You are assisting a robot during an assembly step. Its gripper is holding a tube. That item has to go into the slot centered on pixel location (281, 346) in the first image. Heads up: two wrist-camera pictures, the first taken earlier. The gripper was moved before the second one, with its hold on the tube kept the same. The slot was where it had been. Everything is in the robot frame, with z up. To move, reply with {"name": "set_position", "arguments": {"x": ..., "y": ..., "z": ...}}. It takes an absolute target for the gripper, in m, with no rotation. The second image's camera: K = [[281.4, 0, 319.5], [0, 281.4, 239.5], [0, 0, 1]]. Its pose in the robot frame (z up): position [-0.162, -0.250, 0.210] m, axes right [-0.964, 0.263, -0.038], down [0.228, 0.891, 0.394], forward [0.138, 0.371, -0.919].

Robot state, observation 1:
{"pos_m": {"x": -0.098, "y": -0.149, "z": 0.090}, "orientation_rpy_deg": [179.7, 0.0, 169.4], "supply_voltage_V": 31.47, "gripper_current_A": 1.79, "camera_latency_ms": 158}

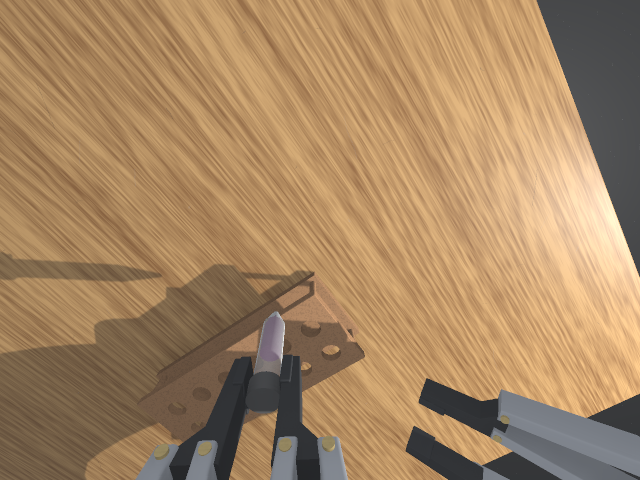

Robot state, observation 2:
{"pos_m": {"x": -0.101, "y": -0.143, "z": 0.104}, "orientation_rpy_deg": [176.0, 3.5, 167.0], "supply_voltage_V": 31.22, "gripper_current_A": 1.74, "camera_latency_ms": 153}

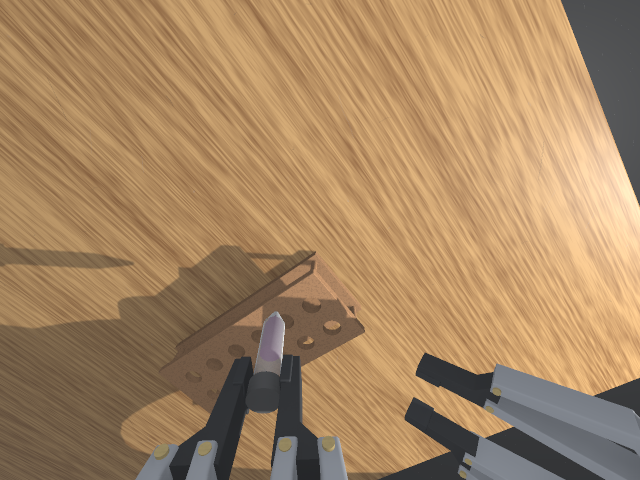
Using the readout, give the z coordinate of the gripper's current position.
0.104
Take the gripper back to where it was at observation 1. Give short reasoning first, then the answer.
Now at {"x": -0.101, "y": -0.143, "z": 0.104}
Move by {"x": 0.003, "y": -0.006, "z": -0.014}
x: -0.101 + 0.003 = -0.098
y: -0.143 - 0.006 = -0.149
z: 0.104 - 0.014 = 0.090
Answer: {"name": "set_position", "arguments": {"x": -0.098, "y": -0.149, "z": 0.090}}
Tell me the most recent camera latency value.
153 ms
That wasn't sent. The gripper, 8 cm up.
{"name": "set_position", "arguments": {"x": -0.101, "y": -0.143, "z": 0.184}}
